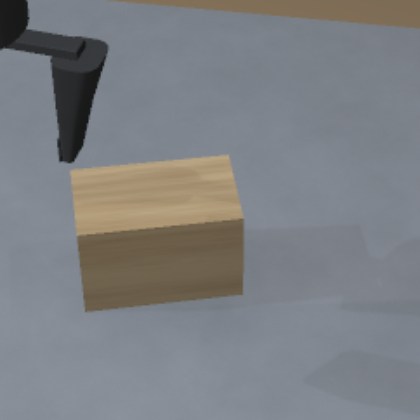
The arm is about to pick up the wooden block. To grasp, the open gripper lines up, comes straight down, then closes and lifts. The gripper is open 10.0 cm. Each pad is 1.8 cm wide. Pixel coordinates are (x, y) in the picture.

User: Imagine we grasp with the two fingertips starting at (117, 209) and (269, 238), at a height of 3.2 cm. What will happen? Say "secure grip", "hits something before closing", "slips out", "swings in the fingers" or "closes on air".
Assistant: hits something before closing
